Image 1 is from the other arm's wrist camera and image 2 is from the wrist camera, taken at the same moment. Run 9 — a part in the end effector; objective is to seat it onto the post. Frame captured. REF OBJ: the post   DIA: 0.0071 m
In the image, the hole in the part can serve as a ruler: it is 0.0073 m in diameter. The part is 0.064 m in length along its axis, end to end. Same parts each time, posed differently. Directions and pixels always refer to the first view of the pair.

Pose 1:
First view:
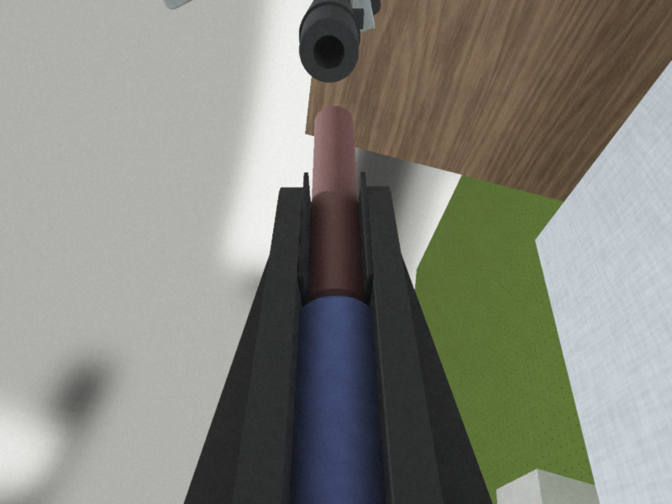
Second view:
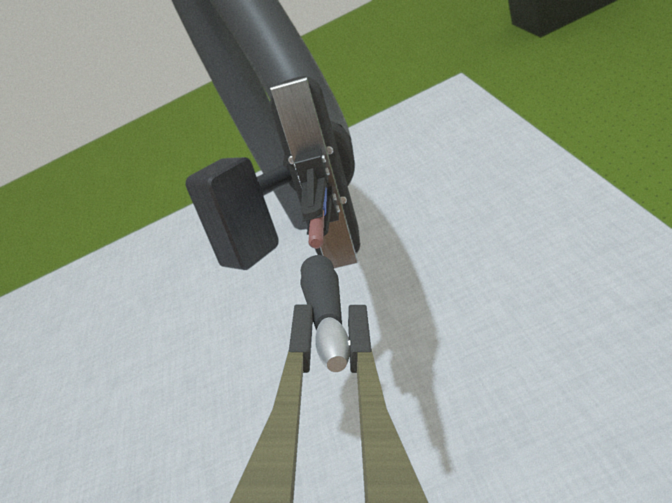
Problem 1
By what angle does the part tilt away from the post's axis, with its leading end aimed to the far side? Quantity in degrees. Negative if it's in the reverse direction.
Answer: -7

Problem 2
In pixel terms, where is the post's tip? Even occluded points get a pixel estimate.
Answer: (334, 119)

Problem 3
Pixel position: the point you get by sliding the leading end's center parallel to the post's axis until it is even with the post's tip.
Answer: (328, 128)

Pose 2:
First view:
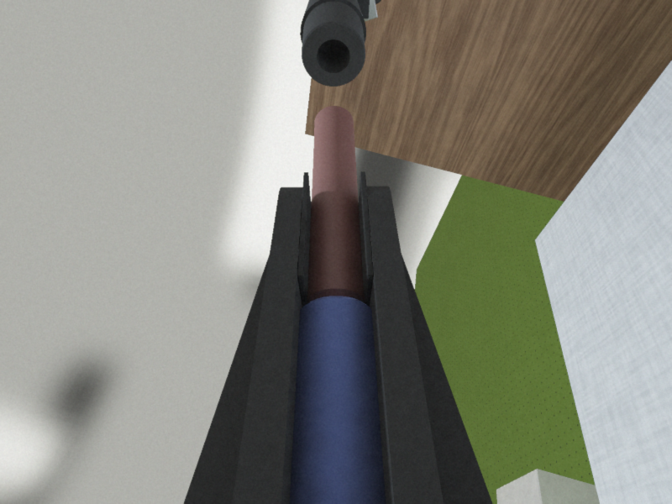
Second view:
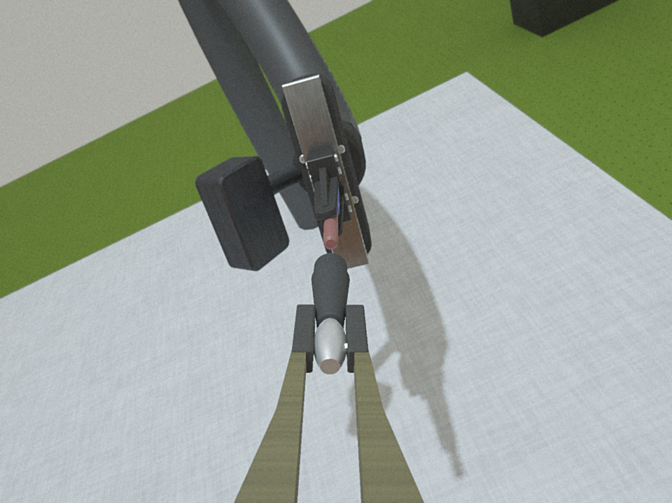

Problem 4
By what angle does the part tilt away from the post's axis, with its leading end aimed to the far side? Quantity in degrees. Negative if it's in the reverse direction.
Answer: 0

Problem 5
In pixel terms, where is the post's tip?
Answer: (334, 119)

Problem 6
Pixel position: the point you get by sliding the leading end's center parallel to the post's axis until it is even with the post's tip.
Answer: (334, 119)
